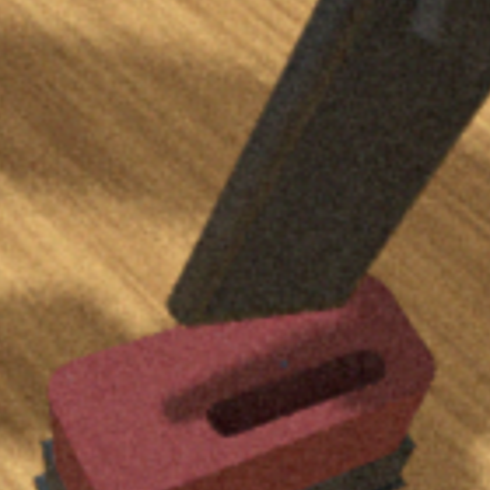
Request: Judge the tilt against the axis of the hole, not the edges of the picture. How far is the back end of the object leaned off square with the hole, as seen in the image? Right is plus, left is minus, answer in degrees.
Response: 14°
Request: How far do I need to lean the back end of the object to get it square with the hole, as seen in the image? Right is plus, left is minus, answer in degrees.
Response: -14°
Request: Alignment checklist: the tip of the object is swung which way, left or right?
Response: left
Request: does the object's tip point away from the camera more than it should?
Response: no
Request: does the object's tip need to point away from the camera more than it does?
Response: yes
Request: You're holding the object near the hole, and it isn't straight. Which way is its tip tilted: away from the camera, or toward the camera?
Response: toward
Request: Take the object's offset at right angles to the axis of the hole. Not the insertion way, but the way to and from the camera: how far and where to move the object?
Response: 5.2 mm farther from the camera
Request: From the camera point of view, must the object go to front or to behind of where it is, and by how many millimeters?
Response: To behind, 5.2 mm
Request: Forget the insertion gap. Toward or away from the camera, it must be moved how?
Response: Away from the camera
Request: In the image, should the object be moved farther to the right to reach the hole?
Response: Yes
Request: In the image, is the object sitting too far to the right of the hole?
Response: No
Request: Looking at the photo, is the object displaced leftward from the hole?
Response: Yes
